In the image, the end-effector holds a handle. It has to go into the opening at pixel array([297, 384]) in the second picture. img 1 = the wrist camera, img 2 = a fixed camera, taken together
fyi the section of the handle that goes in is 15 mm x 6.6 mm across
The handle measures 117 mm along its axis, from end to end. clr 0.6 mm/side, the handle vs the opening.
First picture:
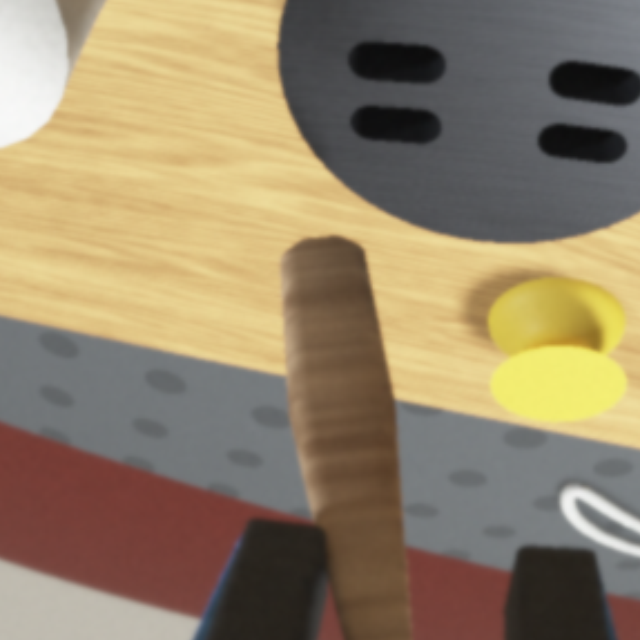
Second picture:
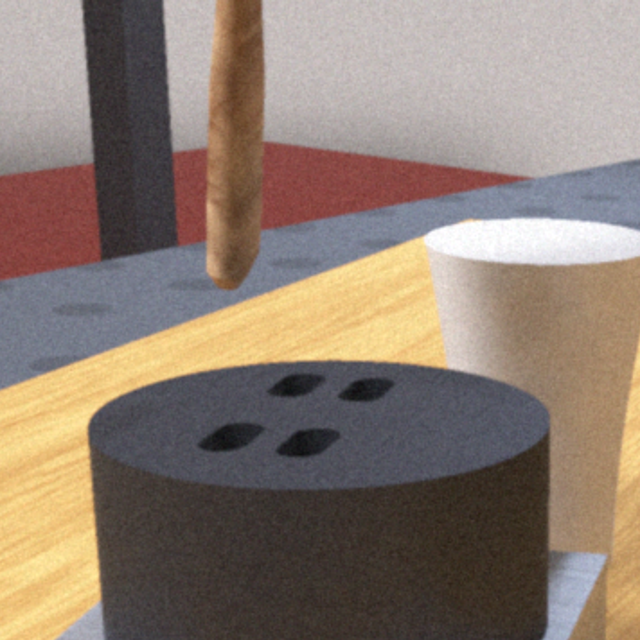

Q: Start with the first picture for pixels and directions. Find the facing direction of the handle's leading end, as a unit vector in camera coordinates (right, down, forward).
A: [-0.18, -0.73, 0.66]

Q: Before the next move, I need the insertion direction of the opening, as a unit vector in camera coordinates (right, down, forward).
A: [0.09, -0.84, 0.54]

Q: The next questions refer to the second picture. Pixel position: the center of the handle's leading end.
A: (233, 279)

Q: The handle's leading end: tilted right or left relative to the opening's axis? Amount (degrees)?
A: 4 degrees left

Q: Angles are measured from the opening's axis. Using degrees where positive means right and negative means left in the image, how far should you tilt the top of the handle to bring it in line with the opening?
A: -4°

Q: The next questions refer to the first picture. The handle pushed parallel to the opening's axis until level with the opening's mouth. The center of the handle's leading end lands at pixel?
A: (336, 185)

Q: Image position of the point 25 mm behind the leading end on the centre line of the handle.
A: (333, 343)

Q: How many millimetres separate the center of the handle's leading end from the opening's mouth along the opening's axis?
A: 16.1 mm

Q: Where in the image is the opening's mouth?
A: (395, 124)

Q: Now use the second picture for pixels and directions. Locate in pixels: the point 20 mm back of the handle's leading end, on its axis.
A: (235, 180)

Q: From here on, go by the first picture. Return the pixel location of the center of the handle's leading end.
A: (321, 245)

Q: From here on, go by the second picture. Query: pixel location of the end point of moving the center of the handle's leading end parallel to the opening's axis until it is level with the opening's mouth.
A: (237, 364)

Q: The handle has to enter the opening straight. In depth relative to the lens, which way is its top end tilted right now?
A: Toward the lens

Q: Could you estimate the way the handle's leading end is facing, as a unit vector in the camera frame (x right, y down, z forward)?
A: [-0.15, 0.79, 0.59]

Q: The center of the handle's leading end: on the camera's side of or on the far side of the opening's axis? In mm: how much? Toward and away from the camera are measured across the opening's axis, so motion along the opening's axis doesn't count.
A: 15.9 mm to the far side

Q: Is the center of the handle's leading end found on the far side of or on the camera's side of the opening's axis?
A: Far side

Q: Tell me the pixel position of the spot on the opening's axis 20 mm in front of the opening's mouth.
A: (292, 275)

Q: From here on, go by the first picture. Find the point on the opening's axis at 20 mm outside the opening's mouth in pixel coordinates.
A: (381, 201)

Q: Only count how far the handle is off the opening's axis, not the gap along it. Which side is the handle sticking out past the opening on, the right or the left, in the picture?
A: left

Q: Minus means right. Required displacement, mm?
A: -8.1 mm

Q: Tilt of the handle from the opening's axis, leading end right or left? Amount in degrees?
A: 13 degrees left

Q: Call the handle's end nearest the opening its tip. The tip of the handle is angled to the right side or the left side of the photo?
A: It is angled to the left side.
